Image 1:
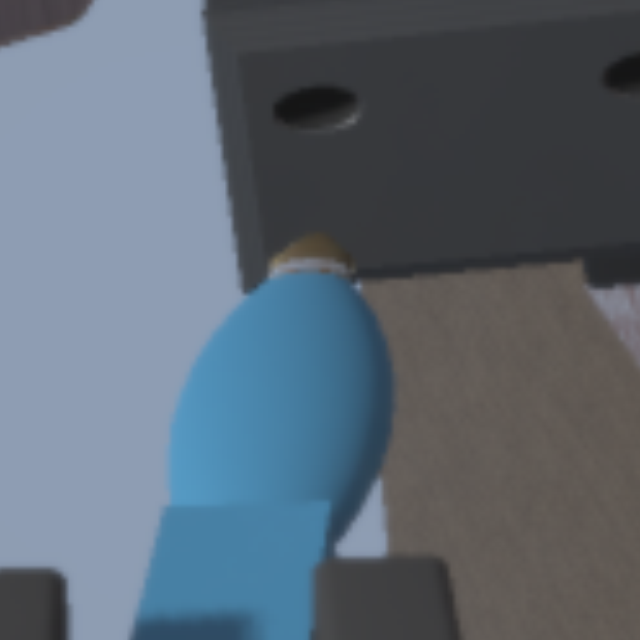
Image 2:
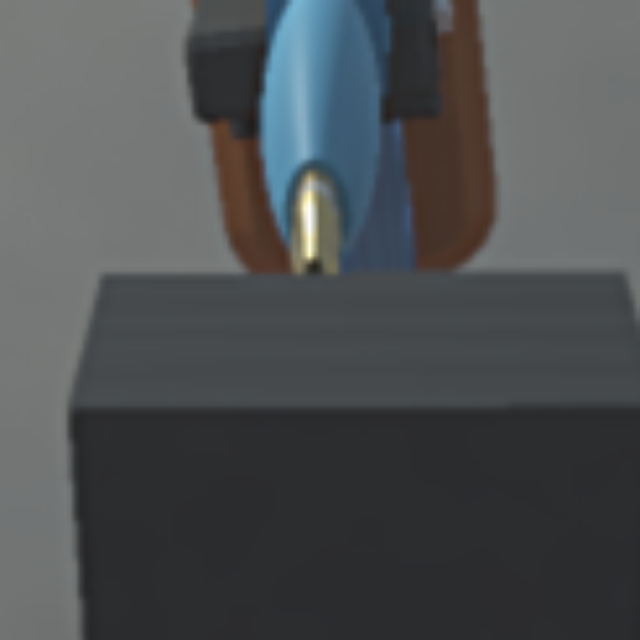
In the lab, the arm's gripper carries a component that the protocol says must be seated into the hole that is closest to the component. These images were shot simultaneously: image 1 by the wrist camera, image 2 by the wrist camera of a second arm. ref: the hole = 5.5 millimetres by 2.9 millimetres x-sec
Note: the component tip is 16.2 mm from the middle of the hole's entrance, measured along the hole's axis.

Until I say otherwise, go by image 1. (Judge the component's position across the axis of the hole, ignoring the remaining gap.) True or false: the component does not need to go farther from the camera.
True
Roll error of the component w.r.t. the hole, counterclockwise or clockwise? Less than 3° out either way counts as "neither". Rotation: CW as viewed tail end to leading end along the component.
neither
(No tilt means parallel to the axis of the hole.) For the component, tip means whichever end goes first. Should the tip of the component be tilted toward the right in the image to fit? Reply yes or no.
no
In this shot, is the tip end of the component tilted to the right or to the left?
It's tilted to the right.
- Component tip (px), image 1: [317, 240]
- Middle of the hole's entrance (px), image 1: [317, 109]
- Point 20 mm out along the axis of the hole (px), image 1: [315, 247]
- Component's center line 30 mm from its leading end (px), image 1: [263, 516]
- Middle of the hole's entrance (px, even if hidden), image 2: [274, 410]
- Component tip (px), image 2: [314, 275]
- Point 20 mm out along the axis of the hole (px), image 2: [286, 250]
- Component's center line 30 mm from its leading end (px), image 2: [325, 55]
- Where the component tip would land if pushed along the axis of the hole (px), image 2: [308, 408]
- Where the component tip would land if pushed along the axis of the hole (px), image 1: [319, 129]
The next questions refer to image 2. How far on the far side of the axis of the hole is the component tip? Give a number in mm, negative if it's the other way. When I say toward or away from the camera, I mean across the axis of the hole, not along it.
-0.2
